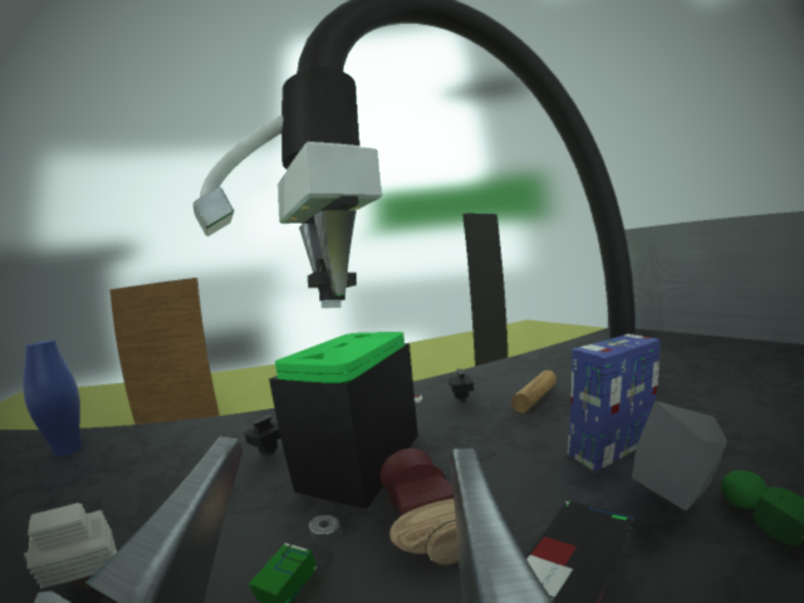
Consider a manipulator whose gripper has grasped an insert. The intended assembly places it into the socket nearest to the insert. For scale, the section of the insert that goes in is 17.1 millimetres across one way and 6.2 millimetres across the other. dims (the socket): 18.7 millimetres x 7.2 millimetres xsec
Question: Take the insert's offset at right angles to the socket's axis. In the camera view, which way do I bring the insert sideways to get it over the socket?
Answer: To the right

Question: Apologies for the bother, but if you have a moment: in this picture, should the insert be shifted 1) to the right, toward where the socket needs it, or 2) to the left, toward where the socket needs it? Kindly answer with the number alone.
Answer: 1

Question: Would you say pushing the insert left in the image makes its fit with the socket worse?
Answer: Yes

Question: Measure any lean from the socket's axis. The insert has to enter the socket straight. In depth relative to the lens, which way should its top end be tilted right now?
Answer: Toward the lens

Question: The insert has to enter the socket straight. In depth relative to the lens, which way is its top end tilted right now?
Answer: Away from the lens
